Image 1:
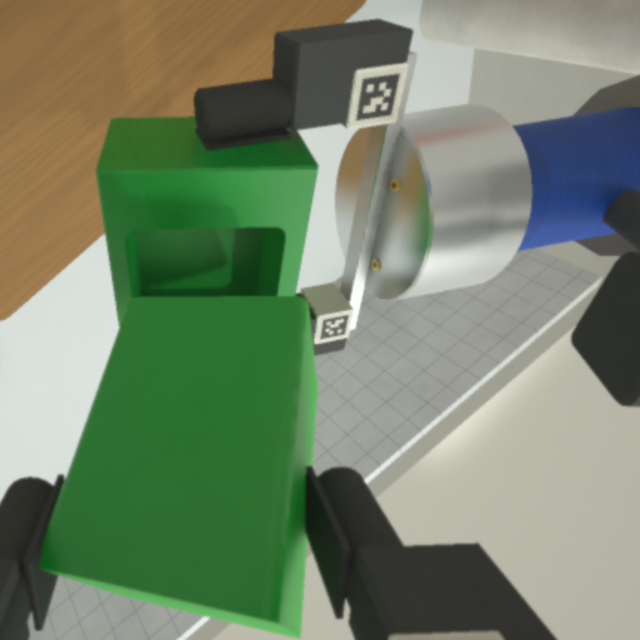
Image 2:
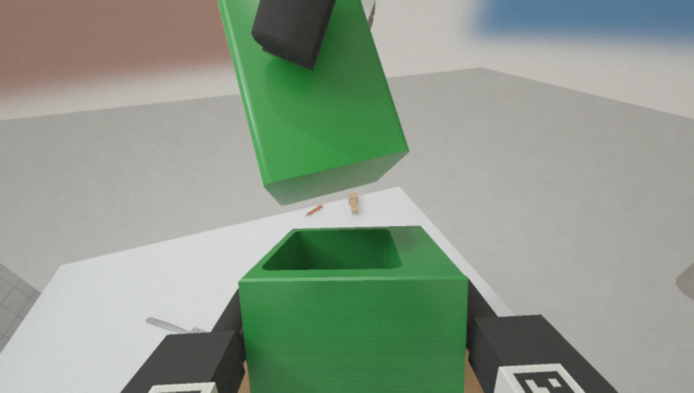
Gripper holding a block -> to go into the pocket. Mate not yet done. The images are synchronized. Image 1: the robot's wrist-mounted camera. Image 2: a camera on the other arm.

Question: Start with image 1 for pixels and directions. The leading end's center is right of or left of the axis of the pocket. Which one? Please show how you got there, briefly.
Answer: Leading end at [229, 348], pocket at [204, 294]
Gap along the axis ≈ 29.0 mm
Pushed straight in, it lands at [221, 291]
Its miss has a component of 16.7 px right
Scale that way ≈ 2.82 px/mm
Offset = 16.7 / 2.82 = 5.9 mm
So: Right

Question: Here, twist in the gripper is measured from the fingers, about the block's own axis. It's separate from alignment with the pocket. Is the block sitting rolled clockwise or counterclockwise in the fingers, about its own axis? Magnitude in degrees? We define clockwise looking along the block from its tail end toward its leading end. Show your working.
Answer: Across its leading end, its midline runs from [154, 346] to [313, 350]
Square in the fingers, that would run from [149, 334] to [311, 363]
So it's rolled about 16° counterclockwise
So: 16° counterclockwise

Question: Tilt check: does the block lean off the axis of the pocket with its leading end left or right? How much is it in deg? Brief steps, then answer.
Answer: Leading end at [229, 348]
50 mm back along its center line: [196, 516]
If it were straight, that would be at [250, 501]
The difference has a component of 56.3 px left
At about 4.2 px/mm, that's 56.3 / 4.2 = 13.4 mm
Its tail end leans asin(13.4 / 50) = 16° that way, so its leading end points right
So: 16° right

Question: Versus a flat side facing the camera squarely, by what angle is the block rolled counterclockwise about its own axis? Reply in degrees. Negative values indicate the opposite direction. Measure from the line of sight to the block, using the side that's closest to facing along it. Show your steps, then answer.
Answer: Across its leading end, its midline runs from [154, 346] to [313, 350]
Square to the camera, that would run from [149, 332] to [311, 364]
So it's rolled about 18° counterclockwise
So: 18

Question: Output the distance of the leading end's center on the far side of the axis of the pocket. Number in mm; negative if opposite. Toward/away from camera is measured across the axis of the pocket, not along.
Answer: -0.2

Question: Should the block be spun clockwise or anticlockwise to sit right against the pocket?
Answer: clockwise

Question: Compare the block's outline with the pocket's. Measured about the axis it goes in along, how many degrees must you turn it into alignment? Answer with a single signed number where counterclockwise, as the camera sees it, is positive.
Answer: -14 degrees

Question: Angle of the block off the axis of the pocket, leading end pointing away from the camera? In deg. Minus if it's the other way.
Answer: -13

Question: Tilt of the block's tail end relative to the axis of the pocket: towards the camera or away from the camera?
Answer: Away
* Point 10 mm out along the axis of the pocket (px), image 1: [206, 312]
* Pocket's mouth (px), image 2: [337, 245]
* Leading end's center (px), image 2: [334, 183]
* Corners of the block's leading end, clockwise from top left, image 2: [261, 185], [412, 148], [376, 182], [281, 206]
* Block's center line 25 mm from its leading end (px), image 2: [319, 127]
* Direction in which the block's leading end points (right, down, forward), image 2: [0.27, 0.96, -0.11]
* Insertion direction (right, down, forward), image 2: [0.04, 0.99, 0.15]
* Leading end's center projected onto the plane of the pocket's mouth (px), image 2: [337, 249]

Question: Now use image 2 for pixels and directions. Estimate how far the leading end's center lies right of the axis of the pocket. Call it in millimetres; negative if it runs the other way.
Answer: 0.2

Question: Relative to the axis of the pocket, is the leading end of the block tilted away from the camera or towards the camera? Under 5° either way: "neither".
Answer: Towards

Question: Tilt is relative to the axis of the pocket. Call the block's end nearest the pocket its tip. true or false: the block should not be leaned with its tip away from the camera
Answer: false
